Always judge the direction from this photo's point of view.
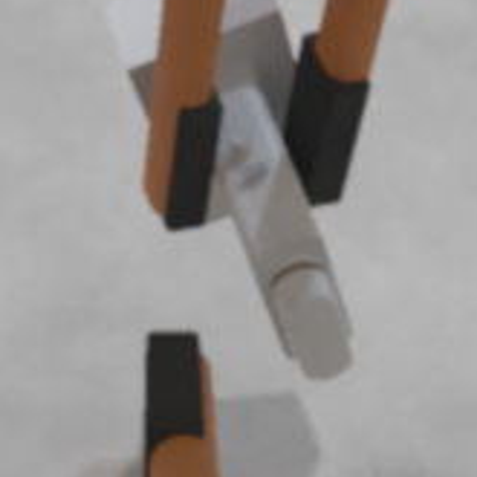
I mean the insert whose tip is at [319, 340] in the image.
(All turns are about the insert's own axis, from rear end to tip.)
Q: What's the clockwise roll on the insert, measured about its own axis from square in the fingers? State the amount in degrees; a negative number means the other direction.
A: -21
